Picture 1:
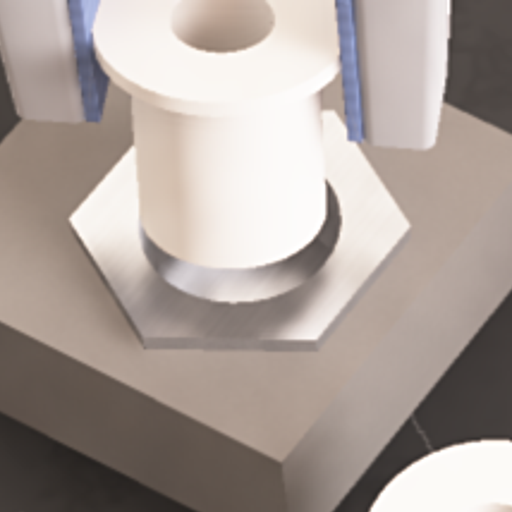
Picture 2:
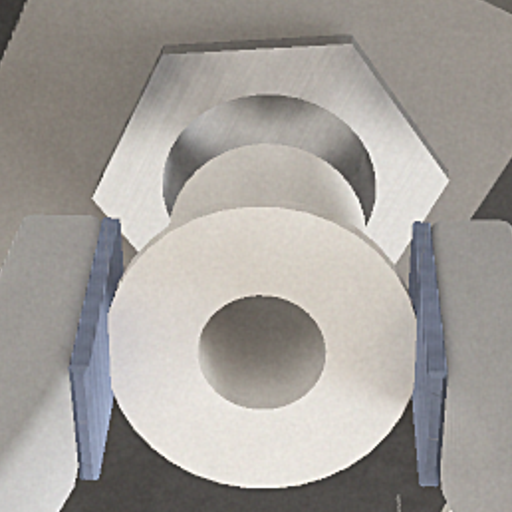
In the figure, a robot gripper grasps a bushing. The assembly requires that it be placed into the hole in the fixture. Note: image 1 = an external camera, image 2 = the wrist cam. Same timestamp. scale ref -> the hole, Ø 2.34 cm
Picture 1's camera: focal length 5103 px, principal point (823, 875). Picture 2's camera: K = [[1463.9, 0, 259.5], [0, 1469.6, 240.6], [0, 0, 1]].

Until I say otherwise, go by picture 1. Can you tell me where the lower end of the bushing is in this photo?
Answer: (232, 207)
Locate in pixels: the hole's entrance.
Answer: (239, 222)
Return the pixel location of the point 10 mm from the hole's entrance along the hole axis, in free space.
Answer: (232, 165)
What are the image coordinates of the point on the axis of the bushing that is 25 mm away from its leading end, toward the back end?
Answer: (223, 31)
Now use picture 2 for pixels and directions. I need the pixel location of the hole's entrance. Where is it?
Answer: (269, 189)
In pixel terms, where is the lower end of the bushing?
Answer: (267, 237)
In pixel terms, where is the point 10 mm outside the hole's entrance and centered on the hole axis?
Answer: (266, 240)
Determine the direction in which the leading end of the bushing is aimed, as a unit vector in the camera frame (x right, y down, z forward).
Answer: [0.02, -0.40, 0.92]
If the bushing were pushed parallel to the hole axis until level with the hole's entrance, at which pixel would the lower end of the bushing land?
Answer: (268, 209)
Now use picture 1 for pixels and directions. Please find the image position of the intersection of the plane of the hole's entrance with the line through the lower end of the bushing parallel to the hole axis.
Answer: (236, 239)
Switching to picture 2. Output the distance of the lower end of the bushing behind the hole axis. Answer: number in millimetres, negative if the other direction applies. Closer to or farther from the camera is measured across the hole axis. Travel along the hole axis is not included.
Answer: 2.5
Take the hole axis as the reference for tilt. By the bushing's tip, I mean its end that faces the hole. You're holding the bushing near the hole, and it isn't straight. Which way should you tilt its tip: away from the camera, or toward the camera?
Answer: toward
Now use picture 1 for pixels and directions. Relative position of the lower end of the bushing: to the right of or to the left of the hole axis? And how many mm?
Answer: left, 0.6 mm
